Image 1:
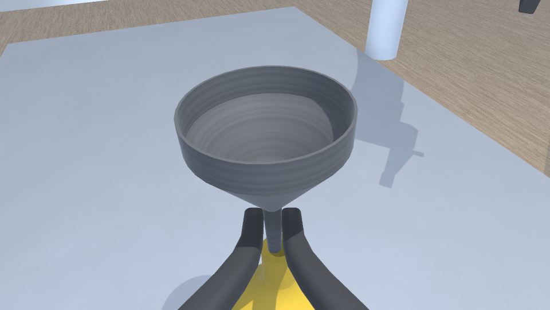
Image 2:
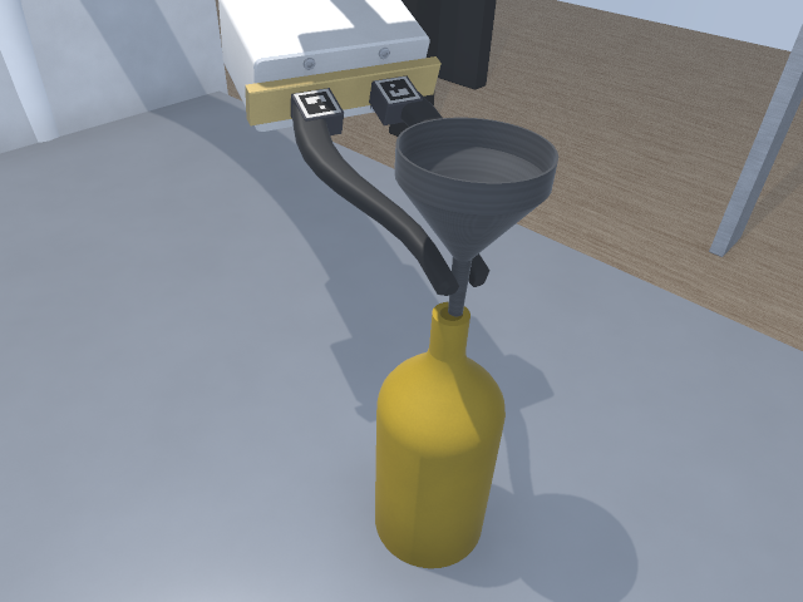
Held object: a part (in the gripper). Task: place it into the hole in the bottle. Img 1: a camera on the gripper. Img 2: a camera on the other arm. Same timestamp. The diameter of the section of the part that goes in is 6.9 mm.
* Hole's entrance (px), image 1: x=279, y=247
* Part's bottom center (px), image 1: x=274, y=247
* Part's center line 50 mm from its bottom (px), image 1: x=268, y=147
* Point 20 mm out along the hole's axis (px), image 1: x=278, y=213
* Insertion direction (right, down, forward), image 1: [0.02, 0.78, 0.62]
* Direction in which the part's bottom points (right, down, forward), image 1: [0.04, 0.77, 0.63]
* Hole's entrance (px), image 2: x=451, y=313
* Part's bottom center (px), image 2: x=455, y=311
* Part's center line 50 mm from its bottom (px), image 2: x=471, y=190
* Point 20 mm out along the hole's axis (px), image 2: x=456, y=269
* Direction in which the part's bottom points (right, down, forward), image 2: [-0.05, 0.79, 0.60]
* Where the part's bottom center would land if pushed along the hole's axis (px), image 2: x=455, y=312
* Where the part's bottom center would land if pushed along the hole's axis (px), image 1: x=274, y=247

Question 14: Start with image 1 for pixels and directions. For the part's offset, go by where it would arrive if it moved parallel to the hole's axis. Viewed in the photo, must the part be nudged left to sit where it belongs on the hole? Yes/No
No

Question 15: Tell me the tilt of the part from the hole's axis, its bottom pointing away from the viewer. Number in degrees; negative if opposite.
1

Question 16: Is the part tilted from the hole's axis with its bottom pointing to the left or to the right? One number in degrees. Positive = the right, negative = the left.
1

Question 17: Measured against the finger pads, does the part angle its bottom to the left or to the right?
Right

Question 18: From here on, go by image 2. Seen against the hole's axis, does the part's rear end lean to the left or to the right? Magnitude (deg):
Right, 1°
